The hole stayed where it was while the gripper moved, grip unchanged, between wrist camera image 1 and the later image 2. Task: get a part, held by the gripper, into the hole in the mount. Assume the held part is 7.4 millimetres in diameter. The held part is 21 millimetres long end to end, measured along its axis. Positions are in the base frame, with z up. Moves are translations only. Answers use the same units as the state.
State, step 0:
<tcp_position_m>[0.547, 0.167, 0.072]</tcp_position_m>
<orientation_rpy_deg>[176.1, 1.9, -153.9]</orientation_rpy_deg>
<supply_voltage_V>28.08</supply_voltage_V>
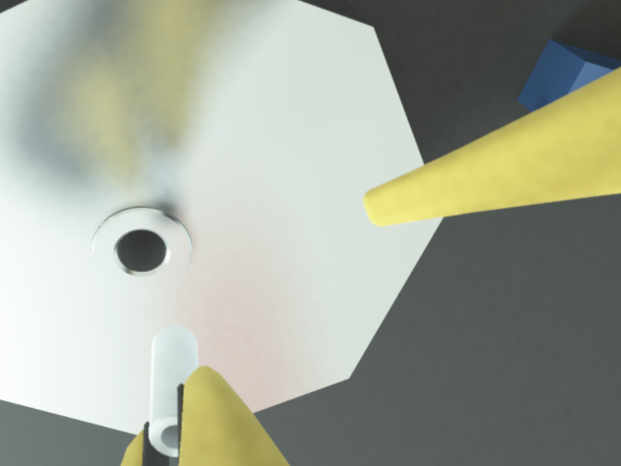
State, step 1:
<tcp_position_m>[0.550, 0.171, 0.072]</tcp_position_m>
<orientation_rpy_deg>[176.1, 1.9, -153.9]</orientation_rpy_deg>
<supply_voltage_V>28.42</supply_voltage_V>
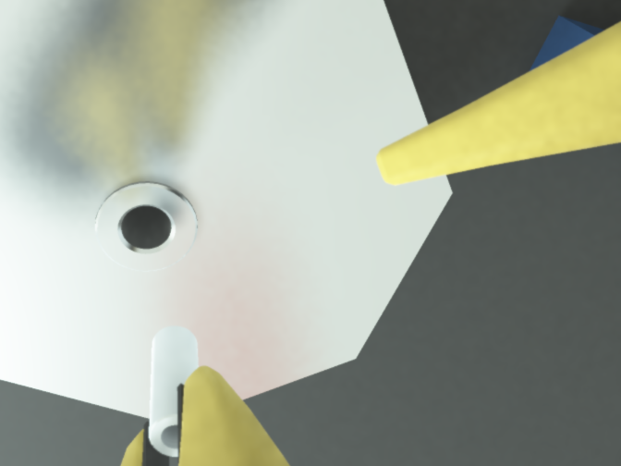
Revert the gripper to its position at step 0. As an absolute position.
[0.547, 0.167, 0.072]
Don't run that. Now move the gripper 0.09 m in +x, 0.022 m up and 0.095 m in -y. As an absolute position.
[0.640, 0.076, 0.094]
